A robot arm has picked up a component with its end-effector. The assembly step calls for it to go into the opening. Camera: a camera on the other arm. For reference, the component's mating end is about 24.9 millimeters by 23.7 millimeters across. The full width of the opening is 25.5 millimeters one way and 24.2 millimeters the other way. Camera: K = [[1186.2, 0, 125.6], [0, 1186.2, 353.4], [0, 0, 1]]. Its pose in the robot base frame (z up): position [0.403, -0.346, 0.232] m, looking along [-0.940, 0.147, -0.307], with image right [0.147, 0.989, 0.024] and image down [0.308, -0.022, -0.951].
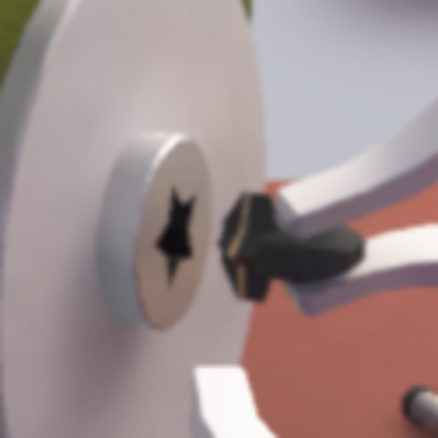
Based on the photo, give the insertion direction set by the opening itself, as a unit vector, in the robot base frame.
[-0.56, -0.83, 0.00]
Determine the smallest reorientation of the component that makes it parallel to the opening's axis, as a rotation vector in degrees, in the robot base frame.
[0, 0, 0]
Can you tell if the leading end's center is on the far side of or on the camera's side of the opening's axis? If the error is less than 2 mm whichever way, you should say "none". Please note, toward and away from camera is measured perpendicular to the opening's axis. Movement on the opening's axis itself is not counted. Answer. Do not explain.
none
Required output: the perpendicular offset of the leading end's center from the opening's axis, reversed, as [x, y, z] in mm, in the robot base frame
[0.0, 0.0, 0.0]
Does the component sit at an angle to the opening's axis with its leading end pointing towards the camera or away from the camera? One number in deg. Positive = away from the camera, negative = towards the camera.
0
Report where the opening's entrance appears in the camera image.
[177, 234]
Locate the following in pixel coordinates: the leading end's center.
[224, 240]
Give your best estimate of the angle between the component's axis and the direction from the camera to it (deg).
70°
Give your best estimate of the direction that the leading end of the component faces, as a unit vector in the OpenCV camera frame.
[-0.90, -0.15, 0.40]
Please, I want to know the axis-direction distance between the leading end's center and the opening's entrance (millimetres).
11.8 mm
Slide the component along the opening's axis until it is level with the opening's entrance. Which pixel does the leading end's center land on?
[177, 234]
